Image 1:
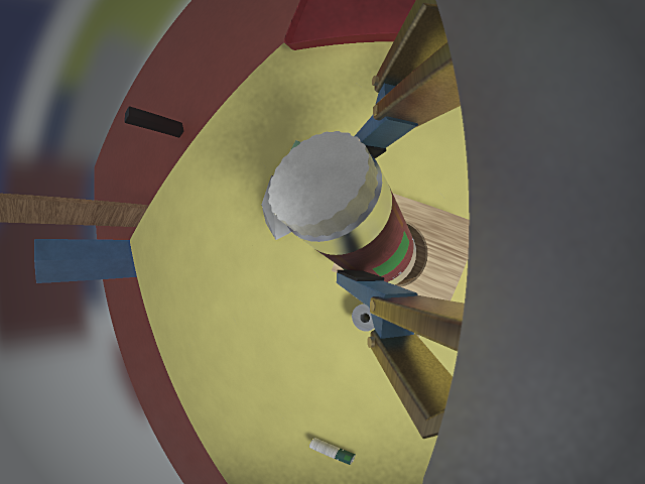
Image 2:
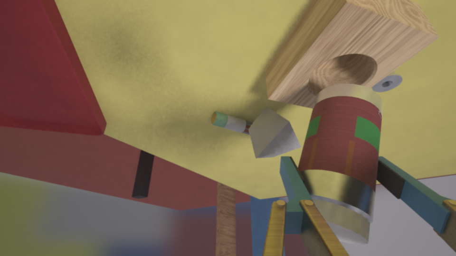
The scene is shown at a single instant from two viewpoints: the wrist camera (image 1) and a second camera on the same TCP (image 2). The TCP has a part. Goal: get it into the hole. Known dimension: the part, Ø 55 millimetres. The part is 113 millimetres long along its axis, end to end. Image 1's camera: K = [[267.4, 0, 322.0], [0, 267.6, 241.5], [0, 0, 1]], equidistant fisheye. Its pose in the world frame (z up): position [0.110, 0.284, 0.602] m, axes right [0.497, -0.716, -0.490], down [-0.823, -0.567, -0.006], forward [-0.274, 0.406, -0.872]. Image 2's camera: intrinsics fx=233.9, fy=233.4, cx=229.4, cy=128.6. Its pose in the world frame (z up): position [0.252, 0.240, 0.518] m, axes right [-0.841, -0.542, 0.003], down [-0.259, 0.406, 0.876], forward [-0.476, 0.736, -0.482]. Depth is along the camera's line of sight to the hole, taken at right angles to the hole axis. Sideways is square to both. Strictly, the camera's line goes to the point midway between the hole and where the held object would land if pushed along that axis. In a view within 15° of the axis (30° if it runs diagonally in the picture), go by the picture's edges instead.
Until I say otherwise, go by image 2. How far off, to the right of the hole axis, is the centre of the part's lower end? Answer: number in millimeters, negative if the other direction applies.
-1
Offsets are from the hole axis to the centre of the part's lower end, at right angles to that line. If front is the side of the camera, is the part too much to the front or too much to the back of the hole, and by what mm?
Too much to the back, 2 mm.
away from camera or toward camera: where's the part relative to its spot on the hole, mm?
away from camera, 2 mm
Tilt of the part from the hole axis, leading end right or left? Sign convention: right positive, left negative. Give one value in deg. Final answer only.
18
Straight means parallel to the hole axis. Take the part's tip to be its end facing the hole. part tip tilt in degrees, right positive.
18
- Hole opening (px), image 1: x=393, y=253
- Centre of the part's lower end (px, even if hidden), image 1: x=382, y=255
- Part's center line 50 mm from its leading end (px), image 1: x=362, y=229
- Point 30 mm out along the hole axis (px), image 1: x=384, y=254
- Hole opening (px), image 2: x=340, y=78
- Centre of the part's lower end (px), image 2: x=347, y=103
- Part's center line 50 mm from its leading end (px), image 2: x=338, y=150
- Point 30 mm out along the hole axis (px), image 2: x=348, y=104
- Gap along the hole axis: 27 mm
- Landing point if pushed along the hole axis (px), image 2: x=340, y=79
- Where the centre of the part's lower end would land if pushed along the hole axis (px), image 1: x=391, y=253
